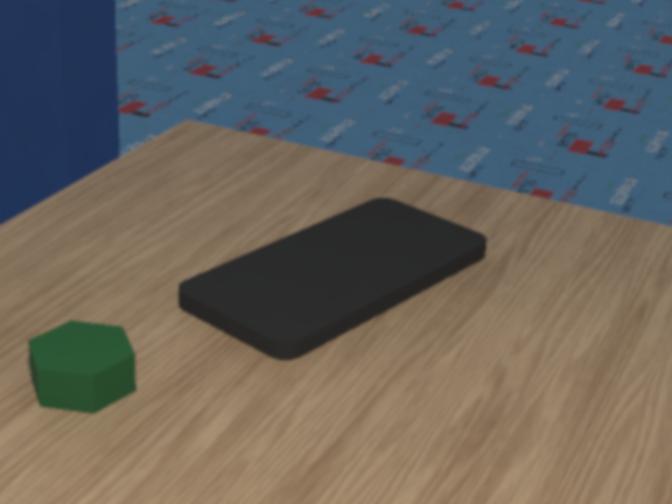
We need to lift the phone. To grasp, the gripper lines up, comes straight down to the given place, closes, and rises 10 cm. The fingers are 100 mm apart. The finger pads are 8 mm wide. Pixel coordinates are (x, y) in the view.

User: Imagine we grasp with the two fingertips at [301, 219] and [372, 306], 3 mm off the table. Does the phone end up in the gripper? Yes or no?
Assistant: No
